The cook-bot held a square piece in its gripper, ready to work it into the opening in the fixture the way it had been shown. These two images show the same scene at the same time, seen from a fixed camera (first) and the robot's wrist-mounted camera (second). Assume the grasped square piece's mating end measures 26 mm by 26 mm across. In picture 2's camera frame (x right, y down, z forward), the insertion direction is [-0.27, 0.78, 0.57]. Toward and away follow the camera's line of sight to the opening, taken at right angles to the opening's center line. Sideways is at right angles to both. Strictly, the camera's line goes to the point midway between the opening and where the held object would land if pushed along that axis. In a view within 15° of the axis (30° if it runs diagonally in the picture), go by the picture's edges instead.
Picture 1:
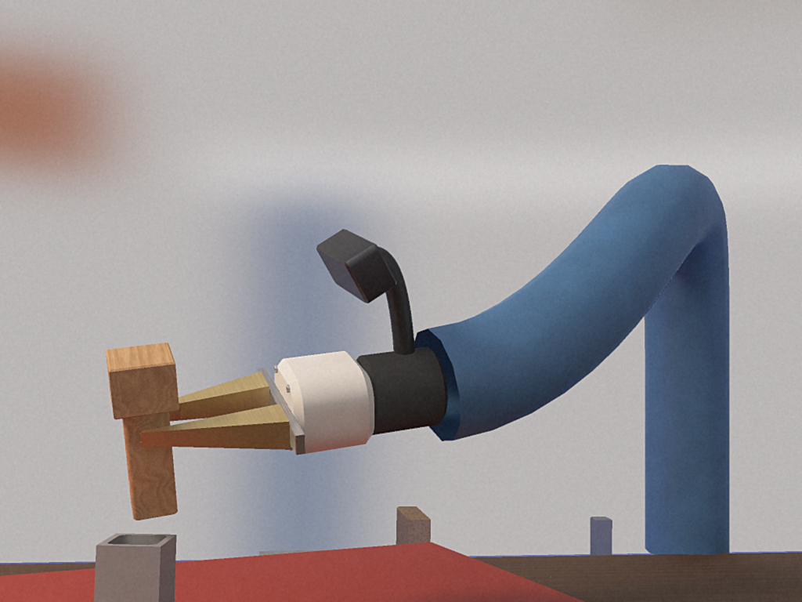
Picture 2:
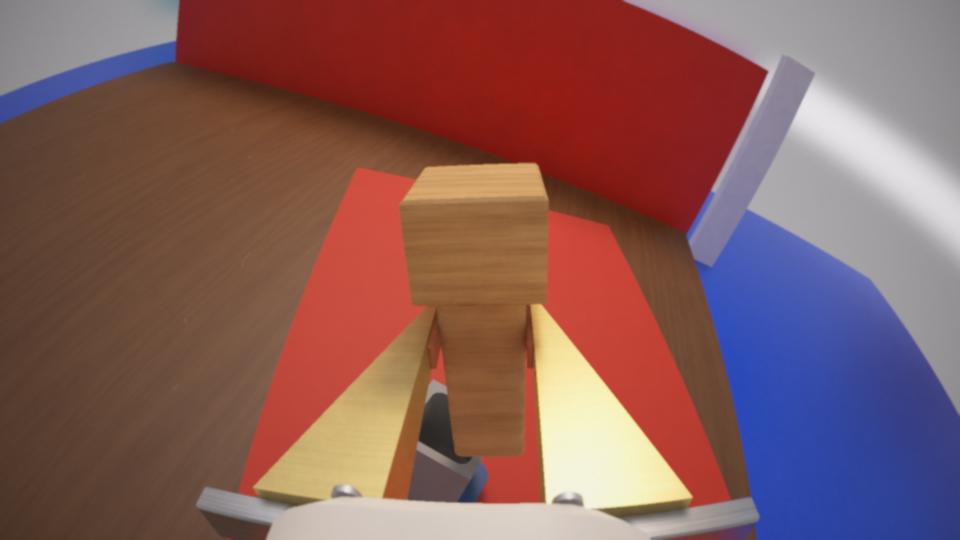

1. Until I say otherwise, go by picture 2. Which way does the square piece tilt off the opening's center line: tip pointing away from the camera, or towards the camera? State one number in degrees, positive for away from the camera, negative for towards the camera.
-3

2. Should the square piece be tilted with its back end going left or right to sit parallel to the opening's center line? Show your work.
Tip at (490, 432)
50 mm back along its center line: (484, 327)
If it were straight, that would be at (536, 347)
The difference has a component of 55.4 px left
At about 3.13 px/mm, that's 55.4 / 3.13 = 17.7 mm
Its back end leans asin(17.7 / 50) = 21° that way, so its tip points right
Final answer: right

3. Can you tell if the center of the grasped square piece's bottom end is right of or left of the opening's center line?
right

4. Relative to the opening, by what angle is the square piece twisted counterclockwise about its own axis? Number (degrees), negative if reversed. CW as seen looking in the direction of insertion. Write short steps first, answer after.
Across its tip, its midline runs from (458, 432) to (522, 432)
Matched to the opening, that would run from (461, 424) to (520, 440)
So it's rolled about 20° counterclockwise
Final answer: 20

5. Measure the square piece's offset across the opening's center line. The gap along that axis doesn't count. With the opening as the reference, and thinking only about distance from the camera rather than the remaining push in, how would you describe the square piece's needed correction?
Further from the camera

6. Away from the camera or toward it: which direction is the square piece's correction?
Away from the camera.
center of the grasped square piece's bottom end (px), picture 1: (154, 507)
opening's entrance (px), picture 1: (137, 539)
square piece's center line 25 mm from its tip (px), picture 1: (150, 470)
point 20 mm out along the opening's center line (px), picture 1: (138, 505)
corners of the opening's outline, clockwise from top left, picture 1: (105, 544), (120, 534), (168, 535), (155, 545)
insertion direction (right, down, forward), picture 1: [-0.02, 1.00, -0.06]
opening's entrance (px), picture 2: (450, 426)
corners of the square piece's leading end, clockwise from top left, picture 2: (461, 410), (521, 410), (522, 456), (455, 456)
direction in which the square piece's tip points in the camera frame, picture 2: [0.05, 0.89, 0.45]
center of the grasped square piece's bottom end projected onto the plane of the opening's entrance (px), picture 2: (478, 452)
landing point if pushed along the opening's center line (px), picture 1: (153, 534)

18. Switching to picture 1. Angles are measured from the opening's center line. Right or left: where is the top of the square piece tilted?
left

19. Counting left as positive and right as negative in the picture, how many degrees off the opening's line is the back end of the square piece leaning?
7°
